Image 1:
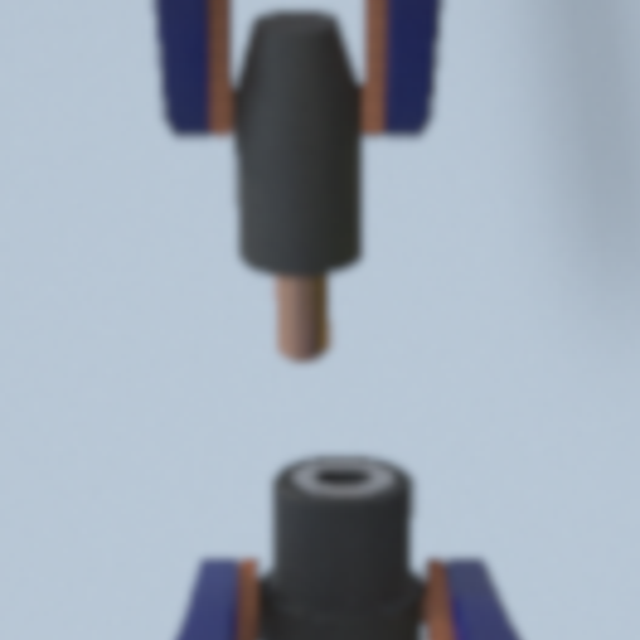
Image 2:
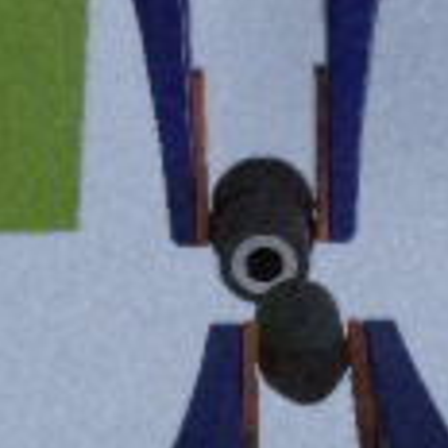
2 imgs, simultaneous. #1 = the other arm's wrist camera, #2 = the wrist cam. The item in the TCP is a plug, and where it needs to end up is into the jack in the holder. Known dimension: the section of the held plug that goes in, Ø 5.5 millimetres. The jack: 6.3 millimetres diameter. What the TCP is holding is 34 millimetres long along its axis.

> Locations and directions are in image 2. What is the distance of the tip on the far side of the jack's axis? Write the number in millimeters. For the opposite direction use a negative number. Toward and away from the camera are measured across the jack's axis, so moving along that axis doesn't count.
-1.3
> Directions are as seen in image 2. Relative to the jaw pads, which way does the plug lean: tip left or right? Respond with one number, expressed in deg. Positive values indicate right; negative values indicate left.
-1.6
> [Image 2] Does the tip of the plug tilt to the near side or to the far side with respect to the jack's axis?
far side
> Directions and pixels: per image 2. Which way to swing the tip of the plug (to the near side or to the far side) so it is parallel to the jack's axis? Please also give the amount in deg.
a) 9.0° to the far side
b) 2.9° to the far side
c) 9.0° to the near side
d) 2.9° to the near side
c
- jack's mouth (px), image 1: (343, 477)
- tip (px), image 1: (304, 355)
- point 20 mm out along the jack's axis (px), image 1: (345, 290)
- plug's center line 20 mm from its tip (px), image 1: (299, 165)
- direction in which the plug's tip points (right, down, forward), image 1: [0.03, 0.86, 0.51]
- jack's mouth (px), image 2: (264, 264)
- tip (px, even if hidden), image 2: (292, 295)
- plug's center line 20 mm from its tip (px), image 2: (300, 340)
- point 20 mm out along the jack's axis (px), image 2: (266, 324)
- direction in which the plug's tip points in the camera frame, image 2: [-0.04, -0.31, 0.95]
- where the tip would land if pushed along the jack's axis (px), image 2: (289, 256)
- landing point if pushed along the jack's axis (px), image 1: (304, 482)
